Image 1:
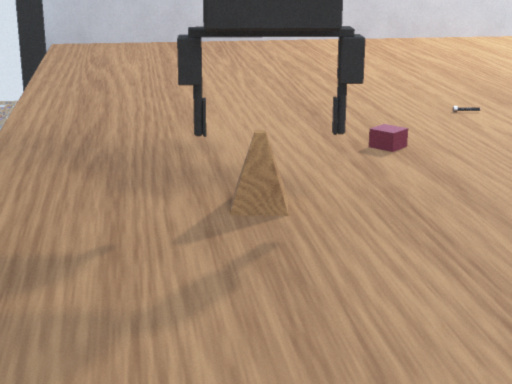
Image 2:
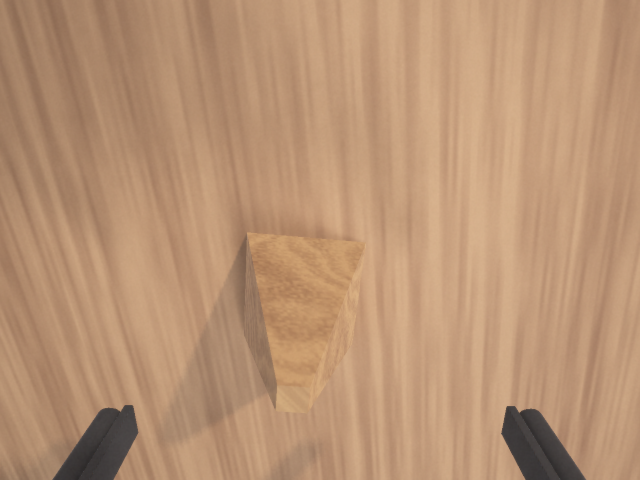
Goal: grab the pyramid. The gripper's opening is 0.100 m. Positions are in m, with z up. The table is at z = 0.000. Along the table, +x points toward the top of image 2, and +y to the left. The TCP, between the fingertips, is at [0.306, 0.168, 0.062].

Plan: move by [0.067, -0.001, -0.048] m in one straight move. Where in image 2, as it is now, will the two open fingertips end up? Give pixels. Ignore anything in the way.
[169, 147] and [476, 147]

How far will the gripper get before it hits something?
All the way

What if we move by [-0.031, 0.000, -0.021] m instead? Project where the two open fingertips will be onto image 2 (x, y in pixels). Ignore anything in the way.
[175, 443] and [464, 443]

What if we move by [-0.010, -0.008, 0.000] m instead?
[171, 445] and [527, 446]

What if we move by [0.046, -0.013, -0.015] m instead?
[181, 241] and [553, 242]

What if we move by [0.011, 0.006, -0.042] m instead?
[163, 306] and [441, 307]
